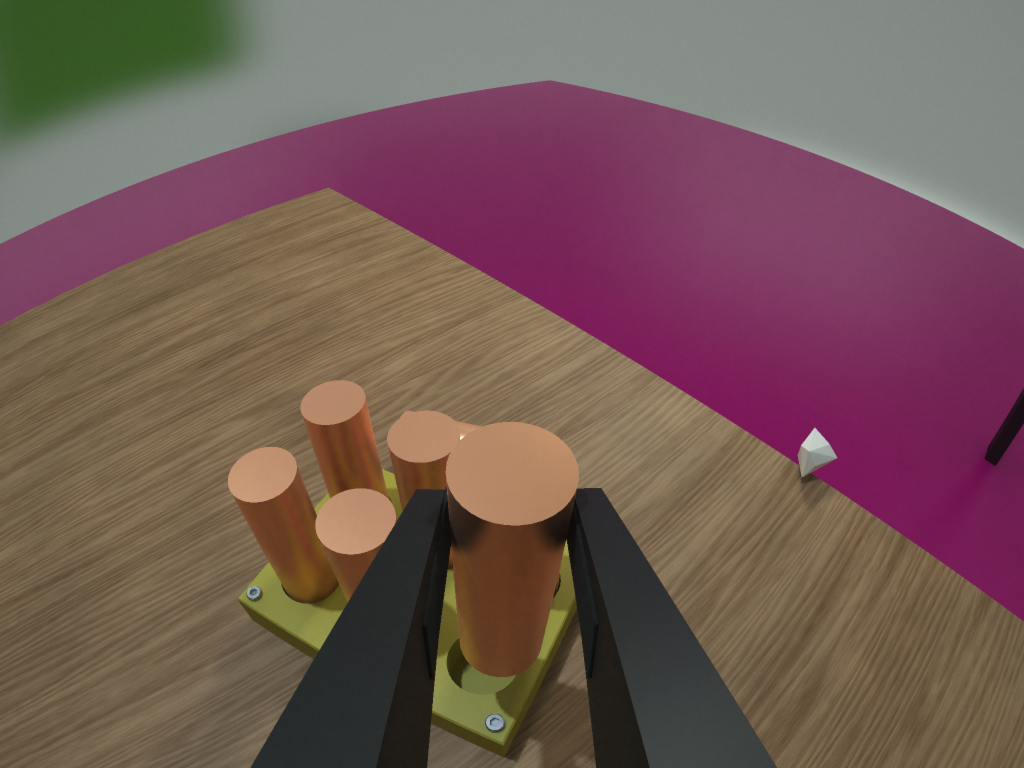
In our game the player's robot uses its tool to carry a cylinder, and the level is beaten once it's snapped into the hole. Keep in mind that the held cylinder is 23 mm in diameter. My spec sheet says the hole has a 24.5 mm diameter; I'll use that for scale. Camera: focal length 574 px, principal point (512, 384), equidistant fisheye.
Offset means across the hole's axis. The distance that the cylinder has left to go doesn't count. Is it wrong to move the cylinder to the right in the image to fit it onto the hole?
Yes
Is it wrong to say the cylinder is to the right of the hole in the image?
No
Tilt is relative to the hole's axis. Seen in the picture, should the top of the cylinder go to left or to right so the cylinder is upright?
left
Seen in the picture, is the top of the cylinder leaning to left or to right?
right
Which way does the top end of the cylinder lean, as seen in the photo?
Right
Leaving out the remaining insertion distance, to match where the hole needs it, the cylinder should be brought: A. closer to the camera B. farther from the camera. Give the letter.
B
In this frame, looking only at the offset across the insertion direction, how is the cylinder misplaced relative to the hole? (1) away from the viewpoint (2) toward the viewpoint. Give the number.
2
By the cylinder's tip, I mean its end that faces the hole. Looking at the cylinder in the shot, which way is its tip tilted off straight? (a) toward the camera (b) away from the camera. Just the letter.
b
